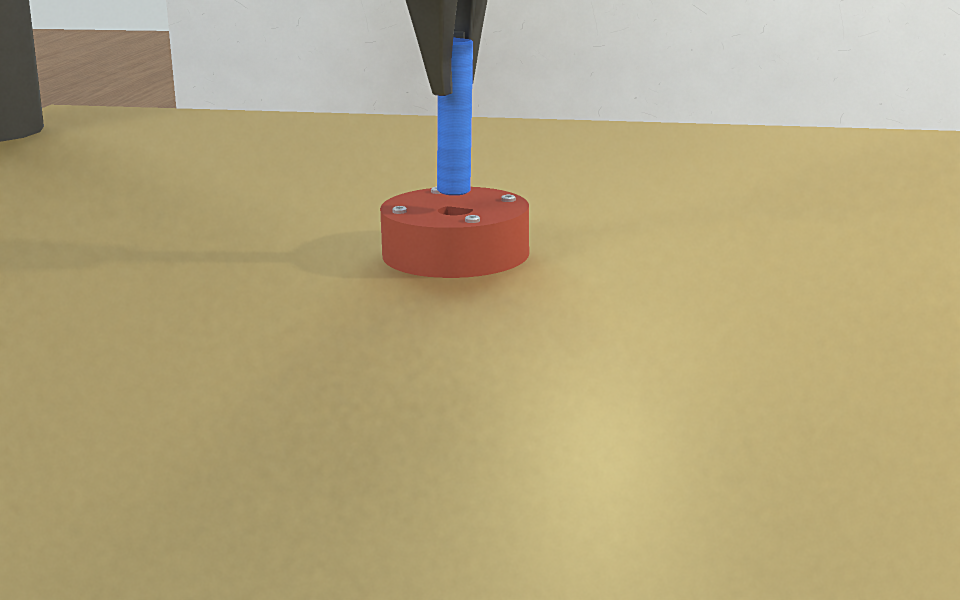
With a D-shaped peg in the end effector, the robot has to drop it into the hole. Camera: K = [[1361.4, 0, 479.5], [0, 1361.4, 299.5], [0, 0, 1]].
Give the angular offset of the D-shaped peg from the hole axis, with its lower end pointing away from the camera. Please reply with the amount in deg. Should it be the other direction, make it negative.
1
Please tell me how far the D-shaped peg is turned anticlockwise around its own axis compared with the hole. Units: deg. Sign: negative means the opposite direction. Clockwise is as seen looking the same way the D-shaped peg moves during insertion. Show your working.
Across its lower end, its midline runs from (440, 189) to (466, 193)
Matched to the hole, that would run from (440, 189) to (466, 193)
So it's rolled about 0°
Final answer: 0
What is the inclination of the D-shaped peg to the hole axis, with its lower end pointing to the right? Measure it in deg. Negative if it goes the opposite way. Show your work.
Lower end at (453, 191)
50 mm back along its center line: (455, 77)
If it were straight, that would be at (450, 77)
The difference has a component of 4.3 px to the right
At about 2.36 px/mm, that's 4.3 / 2.36 = 1.8 mm
Its upper end leans asin(1.8 / 50) = 2° that way, so its lower end points to the left
Final answer: -2
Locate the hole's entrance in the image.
(455, 210)
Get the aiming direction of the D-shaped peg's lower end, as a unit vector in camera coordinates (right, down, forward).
[-0.02, 0.93, 0.36]
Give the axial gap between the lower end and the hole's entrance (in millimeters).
8.4
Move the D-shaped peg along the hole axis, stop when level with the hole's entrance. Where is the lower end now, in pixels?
(454, 209)
